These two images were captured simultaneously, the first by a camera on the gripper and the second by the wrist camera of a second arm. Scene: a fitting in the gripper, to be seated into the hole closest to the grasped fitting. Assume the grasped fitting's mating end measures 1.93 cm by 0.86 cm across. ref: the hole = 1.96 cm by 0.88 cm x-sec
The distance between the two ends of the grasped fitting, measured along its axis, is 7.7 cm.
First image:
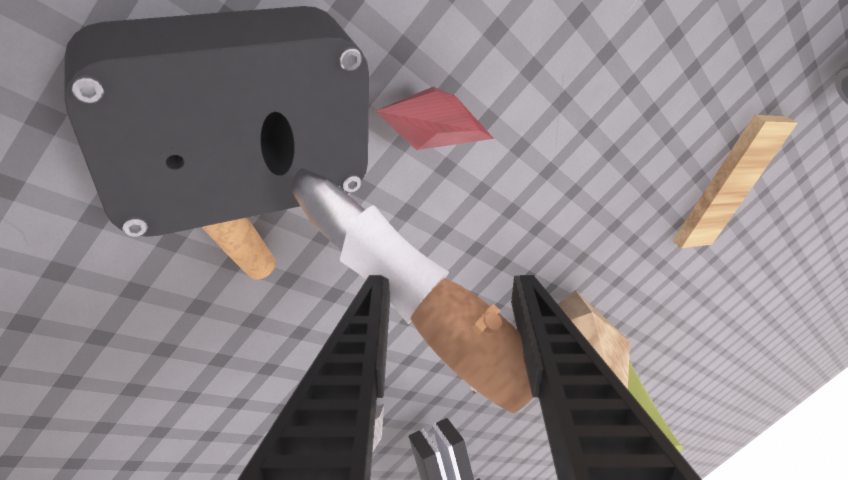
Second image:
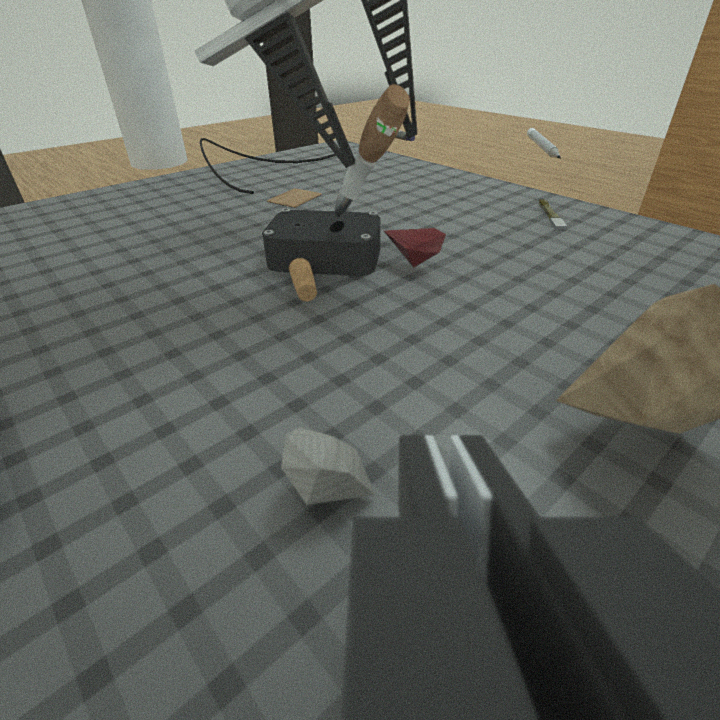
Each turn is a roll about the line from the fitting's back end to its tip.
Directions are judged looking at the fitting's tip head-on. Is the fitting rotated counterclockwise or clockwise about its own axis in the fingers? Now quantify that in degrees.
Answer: Counterclockwise, 20°

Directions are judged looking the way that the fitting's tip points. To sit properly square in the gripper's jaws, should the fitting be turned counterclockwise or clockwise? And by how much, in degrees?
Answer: Counterclockwise, 20°

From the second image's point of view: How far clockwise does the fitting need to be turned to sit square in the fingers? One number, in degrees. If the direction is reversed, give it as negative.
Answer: -20

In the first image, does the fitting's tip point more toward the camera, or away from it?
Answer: Away

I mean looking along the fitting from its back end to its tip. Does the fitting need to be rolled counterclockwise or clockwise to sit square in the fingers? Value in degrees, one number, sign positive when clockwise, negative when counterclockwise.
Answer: -20
